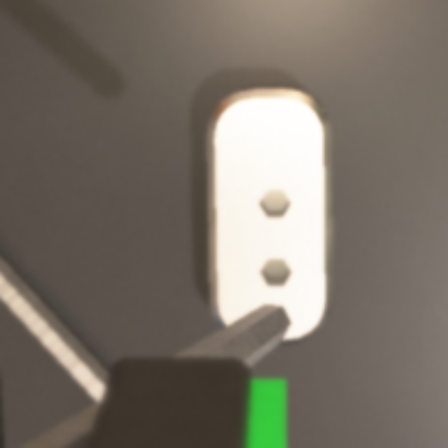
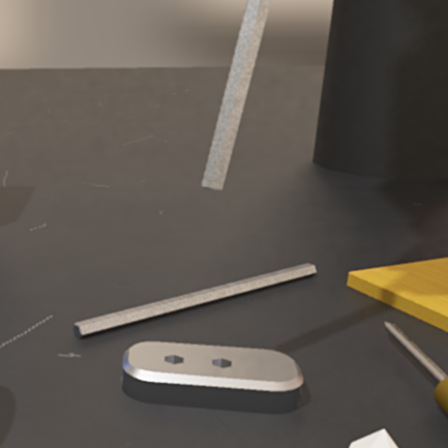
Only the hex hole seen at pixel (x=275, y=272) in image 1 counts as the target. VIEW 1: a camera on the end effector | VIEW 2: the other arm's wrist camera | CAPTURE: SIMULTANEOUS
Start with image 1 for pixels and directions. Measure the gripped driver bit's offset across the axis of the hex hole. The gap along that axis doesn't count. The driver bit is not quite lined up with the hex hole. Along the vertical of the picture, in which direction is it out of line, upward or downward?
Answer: Upward
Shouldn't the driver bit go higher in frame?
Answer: No
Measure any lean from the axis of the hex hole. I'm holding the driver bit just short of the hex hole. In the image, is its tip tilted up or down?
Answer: Down
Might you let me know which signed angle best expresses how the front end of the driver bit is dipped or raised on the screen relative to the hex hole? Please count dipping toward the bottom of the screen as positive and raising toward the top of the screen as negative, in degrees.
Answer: +10°
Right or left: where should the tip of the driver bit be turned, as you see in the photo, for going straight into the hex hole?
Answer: left
